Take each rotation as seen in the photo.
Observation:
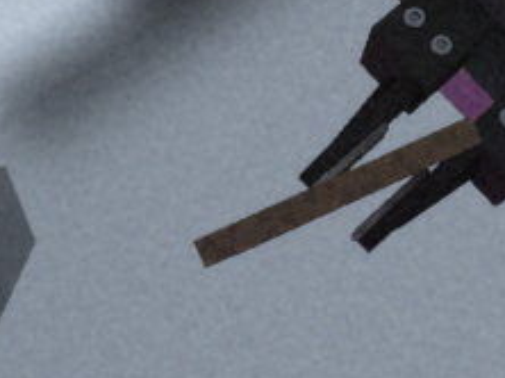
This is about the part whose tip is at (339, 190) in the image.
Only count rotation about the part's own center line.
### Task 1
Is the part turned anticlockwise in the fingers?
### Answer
No

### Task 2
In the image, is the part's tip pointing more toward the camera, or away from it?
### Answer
Toward
